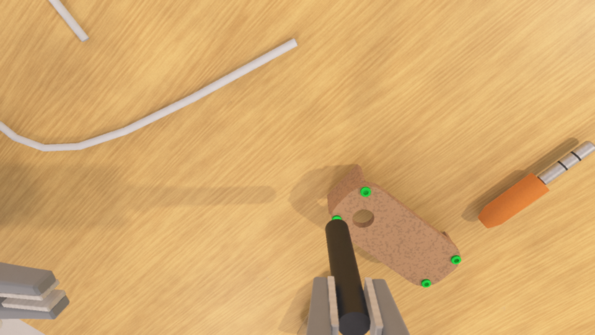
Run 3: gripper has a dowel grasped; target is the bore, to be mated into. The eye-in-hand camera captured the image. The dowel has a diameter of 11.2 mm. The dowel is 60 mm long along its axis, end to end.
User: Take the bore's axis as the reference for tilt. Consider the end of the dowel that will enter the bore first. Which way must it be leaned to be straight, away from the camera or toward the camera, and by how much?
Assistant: Toward the camera, 3°
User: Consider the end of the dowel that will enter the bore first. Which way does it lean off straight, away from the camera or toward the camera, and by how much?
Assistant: Away from the camera, 3°
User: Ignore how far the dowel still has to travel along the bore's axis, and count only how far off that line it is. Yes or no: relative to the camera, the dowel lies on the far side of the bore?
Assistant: No
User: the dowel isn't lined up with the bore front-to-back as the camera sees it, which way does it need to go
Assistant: back, away from the camera
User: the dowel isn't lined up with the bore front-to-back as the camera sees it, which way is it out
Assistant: forward, toward the camera
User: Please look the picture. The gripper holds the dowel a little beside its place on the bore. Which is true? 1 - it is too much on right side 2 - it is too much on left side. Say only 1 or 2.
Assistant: 2
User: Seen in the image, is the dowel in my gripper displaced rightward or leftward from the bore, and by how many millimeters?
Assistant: Leftward, 13.8 mm
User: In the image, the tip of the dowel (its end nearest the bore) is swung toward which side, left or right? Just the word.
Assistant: left
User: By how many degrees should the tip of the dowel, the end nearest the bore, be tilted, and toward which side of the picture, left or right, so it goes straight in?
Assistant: 2° to the right
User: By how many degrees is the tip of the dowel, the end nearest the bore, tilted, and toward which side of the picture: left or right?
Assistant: 2° to the left
